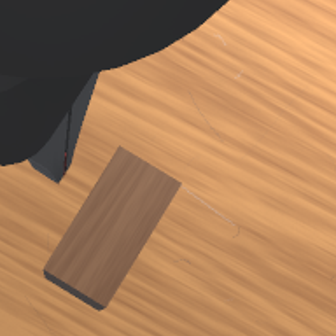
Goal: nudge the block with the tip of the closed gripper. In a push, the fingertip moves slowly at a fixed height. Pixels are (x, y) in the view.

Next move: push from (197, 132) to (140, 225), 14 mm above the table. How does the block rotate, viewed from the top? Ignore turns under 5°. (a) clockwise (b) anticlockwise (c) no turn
a

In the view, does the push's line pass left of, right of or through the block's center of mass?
Right of it
